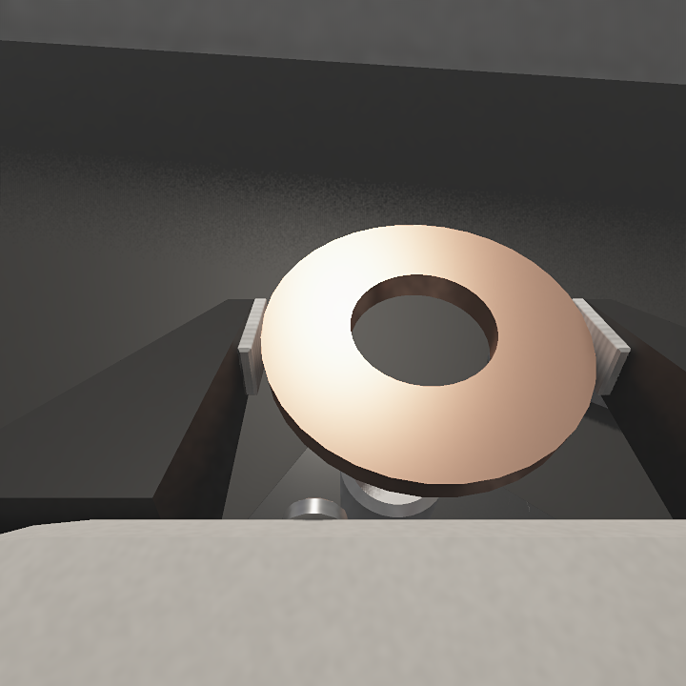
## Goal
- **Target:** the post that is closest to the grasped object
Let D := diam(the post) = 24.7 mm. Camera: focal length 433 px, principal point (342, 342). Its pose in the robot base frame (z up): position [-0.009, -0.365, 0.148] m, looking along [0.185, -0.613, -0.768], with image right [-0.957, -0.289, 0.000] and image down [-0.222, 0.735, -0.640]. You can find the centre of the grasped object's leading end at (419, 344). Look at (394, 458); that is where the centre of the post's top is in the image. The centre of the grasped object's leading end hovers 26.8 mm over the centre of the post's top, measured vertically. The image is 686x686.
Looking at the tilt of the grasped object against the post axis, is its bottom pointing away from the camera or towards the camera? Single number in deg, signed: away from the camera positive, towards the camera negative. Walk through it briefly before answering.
Bottom at (419, 344)
10 mm back along its center line: (426, 309)
If it were straight, that would be at (426, 308)
The difference has a component of 1.2 px towards the camera
At about 3.98 px/mm, that's 1.2 / 3.98 = 0.3 mm
Its tail end leans asin(0.3 / 10) = 2° that way, so its bottom points away from the camera
Final answer: +2
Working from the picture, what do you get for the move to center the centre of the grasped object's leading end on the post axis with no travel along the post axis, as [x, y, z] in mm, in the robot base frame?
[-0.1, 11.8, 0.0]
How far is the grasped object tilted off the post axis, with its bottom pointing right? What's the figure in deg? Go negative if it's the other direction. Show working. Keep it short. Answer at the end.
Bottom at (419, 344)
10 mm back along its center line: (426, 309)
If it were straight, that would be at (426, 308)
The difference has a component of 0.4 px left
At about 5.71 px/mm, that's 0.4 / 5.71 = 0.1 mm
Its tail end leans asin(0.1 / 10) = 1° that way, so its bottom points right
Final answer: +1
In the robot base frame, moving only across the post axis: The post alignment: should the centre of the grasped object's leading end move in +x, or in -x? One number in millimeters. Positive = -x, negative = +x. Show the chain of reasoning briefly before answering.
Move right ≈ -0.2 mm, along [-1.00, -0.03, 0.00]
Move away from the camera ≈ -11.8 mm, along [0.03, -1.00, 0.00]
x: -0.2 × -1.0 + -11.8 × 0.03 = -0.2 mm
Final answer: +0.2
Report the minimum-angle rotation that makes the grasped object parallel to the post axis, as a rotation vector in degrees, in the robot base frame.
[2, 0, 0]
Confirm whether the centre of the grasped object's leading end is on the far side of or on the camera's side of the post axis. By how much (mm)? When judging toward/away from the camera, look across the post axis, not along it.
Far side, 11.8 mm
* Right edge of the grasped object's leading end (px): (581, 376)
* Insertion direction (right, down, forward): [0.00, 0.64, 0.77]
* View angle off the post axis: 26 degrees
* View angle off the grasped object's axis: 39 degrees
